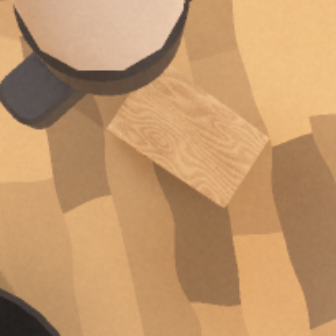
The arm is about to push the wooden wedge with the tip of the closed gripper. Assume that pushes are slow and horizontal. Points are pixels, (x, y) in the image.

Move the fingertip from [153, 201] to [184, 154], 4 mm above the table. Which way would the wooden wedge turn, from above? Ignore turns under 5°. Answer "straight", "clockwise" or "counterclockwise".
counterclockwise
